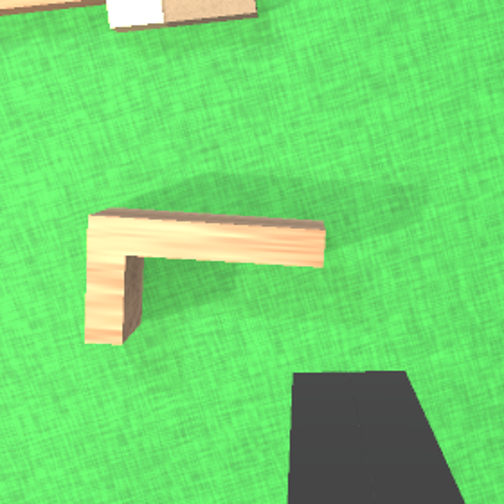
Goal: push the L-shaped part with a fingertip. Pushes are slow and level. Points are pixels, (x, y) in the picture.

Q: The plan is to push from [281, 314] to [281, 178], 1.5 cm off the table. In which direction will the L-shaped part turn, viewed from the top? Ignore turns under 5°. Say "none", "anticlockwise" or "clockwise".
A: anticlockwise

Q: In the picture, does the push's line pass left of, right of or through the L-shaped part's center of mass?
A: Right of it

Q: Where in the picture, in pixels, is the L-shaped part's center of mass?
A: [184, 251]

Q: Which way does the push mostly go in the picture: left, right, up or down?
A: up
